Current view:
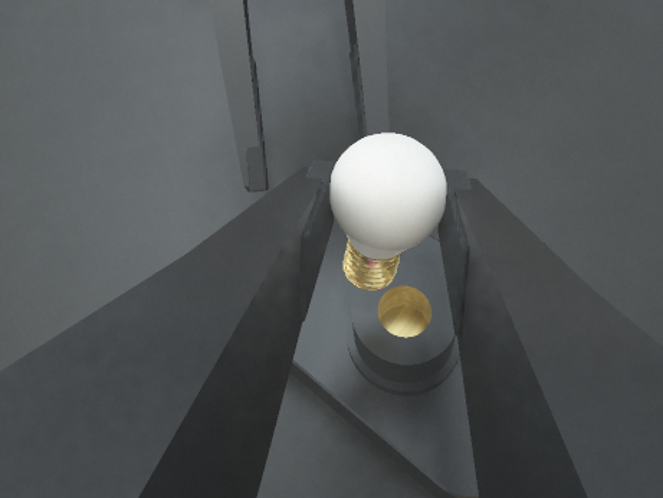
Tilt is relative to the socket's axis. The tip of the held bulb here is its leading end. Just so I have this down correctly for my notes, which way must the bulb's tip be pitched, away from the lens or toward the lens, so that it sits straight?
Away
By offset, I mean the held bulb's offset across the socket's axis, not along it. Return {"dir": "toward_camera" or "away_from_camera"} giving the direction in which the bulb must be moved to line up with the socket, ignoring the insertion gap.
{"dir": "away_from_camera"}
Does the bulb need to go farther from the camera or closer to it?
Farther from the camera, by 0.8 mm.
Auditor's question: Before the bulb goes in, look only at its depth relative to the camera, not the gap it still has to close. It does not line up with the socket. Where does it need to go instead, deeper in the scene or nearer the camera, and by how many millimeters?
Deeper in the scene, 0.8 mm
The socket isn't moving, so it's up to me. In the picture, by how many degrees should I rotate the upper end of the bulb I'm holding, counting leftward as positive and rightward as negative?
9.3°
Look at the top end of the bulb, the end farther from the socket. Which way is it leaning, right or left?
Right
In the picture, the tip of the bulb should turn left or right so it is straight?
right
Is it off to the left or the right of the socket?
left
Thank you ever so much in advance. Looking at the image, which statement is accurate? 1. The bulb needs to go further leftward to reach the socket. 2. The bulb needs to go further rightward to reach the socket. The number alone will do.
2
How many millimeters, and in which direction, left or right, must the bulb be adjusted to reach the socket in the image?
8.3 mm, right
